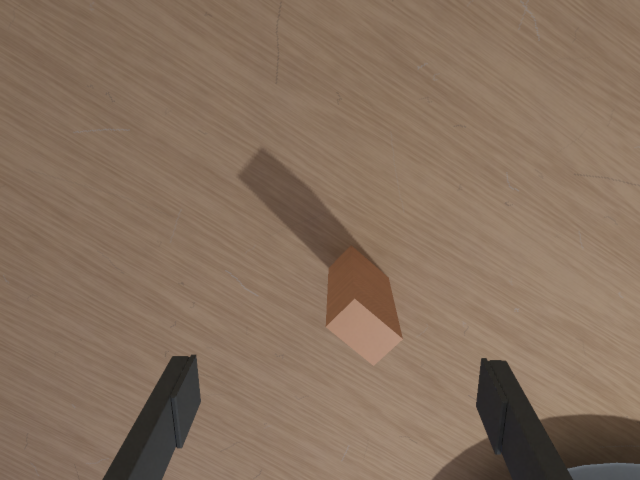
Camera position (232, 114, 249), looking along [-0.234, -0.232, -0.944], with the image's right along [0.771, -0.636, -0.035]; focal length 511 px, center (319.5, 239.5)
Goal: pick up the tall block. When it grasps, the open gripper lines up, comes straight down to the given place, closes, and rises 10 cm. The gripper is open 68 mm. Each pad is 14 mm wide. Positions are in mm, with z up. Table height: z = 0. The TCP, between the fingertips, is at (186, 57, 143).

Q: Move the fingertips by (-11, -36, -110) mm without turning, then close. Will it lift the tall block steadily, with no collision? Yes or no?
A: Yes

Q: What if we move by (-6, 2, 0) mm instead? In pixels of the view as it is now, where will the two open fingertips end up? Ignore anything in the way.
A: (175, 387) and (451, 391)

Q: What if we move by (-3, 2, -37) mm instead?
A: (218, 311) and (435, 313)

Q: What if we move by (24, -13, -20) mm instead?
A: (311, 321) and (560, 324)

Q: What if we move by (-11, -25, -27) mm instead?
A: (252, 401) and (472, 404)

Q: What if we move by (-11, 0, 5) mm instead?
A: (163, 412) and (445, 416)

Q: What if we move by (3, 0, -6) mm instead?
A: (212, 358) and (480, 361)
